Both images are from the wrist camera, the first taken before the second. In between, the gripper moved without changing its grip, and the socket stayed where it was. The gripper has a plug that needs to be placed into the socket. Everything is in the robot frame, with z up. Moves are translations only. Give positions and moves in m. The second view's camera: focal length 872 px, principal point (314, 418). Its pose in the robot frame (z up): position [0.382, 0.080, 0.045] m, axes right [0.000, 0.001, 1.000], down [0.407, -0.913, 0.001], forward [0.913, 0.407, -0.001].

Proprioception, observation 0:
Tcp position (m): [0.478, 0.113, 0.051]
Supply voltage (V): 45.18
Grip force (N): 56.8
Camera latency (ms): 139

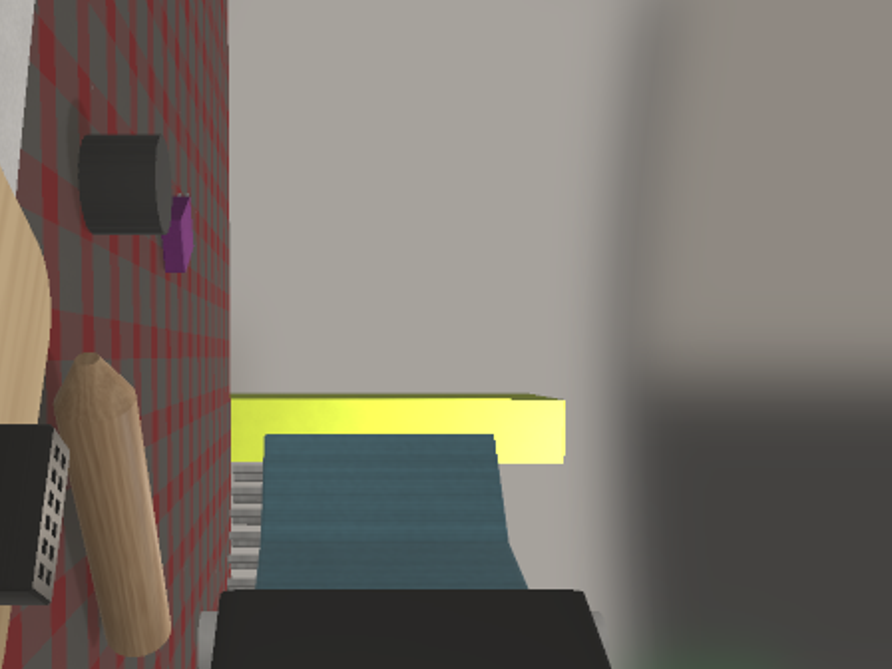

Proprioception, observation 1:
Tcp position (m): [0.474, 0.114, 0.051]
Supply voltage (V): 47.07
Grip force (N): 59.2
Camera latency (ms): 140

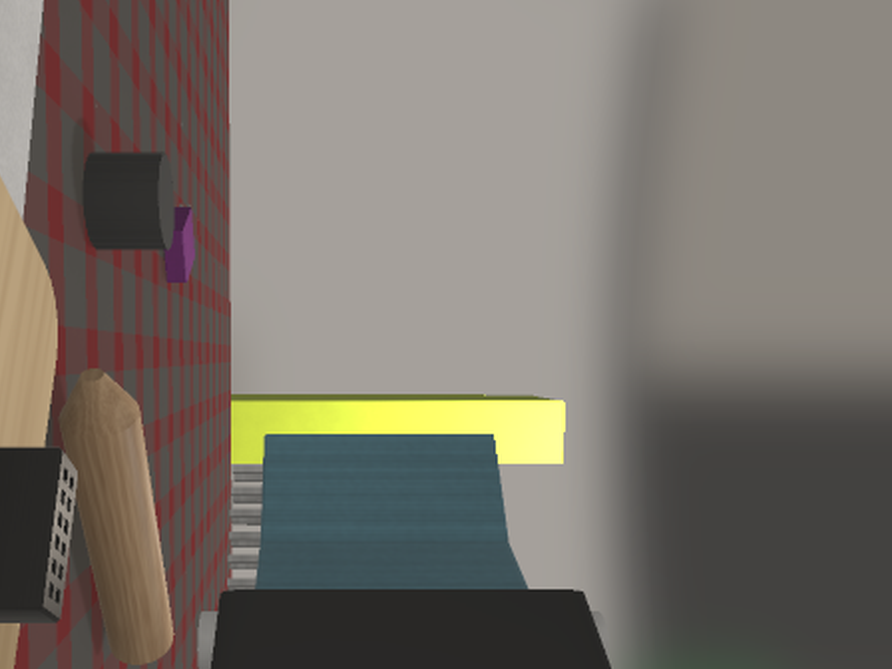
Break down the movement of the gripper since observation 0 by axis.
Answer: [-0.004, 0.001, 0.000]
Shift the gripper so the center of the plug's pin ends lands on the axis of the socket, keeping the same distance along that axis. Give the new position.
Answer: [0.473, 0.113, 0.051]
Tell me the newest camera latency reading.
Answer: 140 ms
